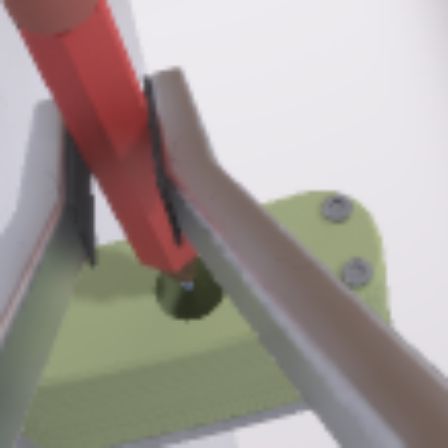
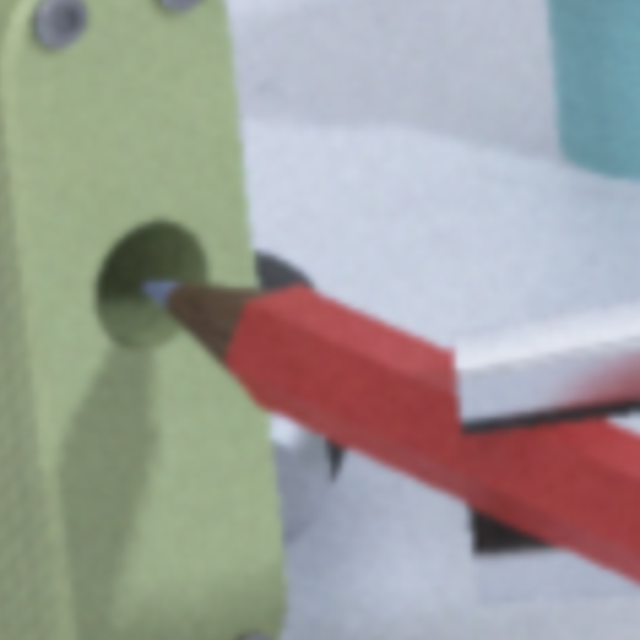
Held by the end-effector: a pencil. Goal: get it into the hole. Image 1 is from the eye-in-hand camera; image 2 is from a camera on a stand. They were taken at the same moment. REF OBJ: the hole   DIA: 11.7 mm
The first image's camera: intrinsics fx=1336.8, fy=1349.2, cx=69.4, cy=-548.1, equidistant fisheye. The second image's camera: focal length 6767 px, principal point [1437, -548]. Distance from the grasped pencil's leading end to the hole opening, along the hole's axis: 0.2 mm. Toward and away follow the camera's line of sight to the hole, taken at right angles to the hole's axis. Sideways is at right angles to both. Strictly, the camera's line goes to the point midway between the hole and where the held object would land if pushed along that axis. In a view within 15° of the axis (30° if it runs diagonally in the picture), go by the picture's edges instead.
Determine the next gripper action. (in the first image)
It's lined up and straight, so guide it straight in.
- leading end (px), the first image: [189, 286]
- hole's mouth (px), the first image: [190, 288]
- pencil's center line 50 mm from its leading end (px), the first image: [131, 162]
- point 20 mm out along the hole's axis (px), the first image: [170, 247]
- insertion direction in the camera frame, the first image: [0.22, 0.80, 0.56]
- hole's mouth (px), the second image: [151, 285]
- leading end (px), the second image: [149, 286]
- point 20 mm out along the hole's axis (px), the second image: [279, 340]
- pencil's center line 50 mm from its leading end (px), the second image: [473, 433]
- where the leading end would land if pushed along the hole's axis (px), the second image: [148, 286]
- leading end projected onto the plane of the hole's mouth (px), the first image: [189, 286]
